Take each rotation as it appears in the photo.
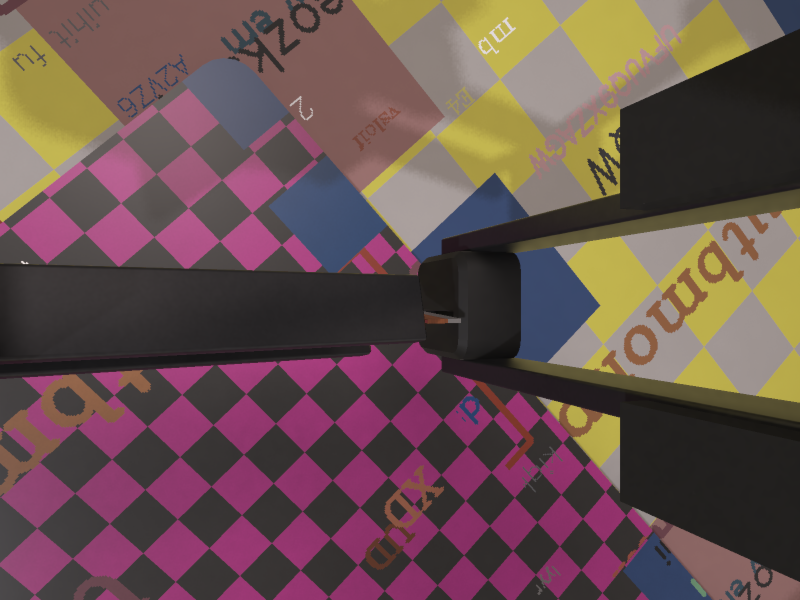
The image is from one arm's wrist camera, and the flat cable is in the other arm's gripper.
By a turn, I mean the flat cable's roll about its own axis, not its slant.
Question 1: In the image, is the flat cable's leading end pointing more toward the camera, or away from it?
away
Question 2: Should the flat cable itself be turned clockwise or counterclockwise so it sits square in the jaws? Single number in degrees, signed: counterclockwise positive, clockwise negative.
18
